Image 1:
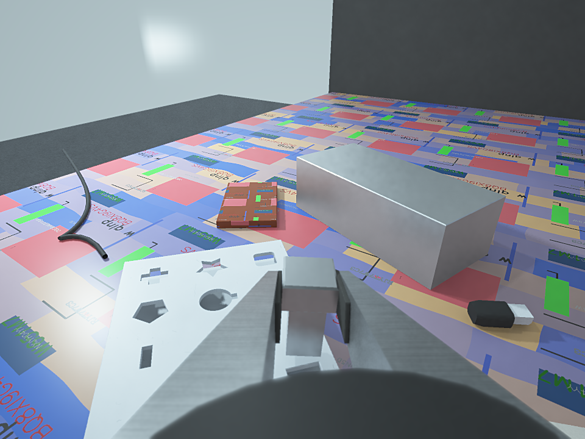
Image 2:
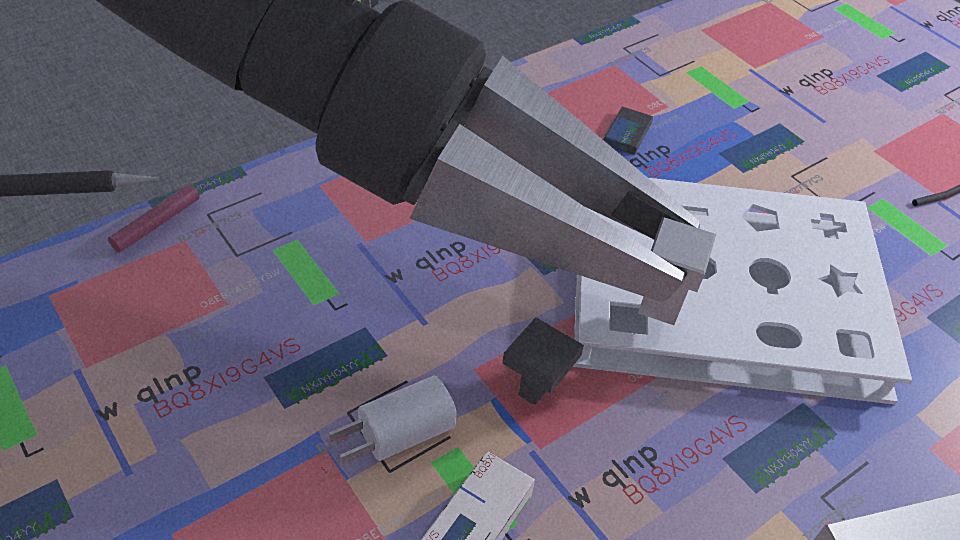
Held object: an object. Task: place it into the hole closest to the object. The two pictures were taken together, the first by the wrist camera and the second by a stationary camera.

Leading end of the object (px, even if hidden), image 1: (302, 344)
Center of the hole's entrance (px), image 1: (307, 379)
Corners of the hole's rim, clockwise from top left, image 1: (286, 369), (318, 361), (330, 391), (295, 400)
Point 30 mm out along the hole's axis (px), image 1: (309, 339)
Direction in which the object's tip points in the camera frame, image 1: [-0.06, 0.88, 0.46]
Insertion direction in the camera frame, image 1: [0.00, 0.87, 0.49]
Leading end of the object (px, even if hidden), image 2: (659, 306)
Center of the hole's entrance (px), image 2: (628, 317)
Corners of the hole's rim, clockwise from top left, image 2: (609, 301), (646, 305), (647, 334), (609, 330)
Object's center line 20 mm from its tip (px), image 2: (669, 281)
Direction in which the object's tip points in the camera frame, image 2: [-0.06, 0.62, 0.78]
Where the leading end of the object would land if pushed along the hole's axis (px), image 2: (654, 322)
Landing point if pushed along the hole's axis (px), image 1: (302, 359)
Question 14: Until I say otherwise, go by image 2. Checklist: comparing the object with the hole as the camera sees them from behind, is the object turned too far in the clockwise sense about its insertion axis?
Yes
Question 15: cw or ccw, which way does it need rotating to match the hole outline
ccw
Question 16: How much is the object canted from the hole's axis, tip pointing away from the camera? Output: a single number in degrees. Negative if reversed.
3
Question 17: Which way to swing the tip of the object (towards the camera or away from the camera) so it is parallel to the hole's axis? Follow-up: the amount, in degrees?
3° towards
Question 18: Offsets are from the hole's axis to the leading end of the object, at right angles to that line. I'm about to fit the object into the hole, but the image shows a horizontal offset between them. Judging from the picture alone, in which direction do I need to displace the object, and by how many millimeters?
Left, 13.0 mm.
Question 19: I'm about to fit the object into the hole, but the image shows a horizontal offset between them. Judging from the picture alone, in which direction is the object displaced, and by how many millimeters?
Right, 13.0 mm.
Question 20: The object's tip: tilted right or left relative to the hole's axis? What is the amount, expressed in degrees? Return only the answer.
1° left
